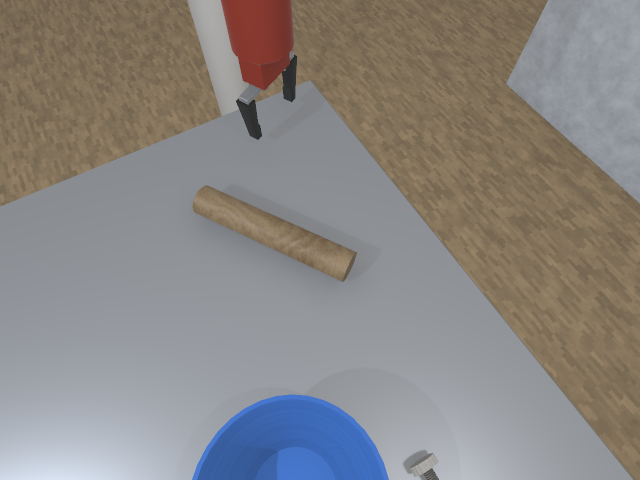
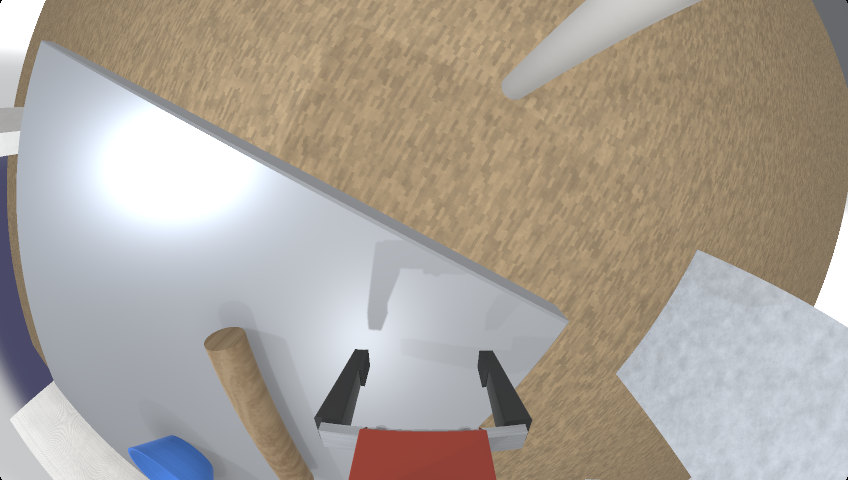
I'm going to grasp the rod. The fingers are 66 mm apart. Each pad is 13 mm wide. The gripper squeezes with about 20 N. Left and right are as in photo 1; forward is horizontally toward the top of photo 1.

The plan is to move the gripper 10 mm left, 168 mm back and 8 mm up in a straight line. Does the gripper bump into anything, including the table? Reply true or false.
true
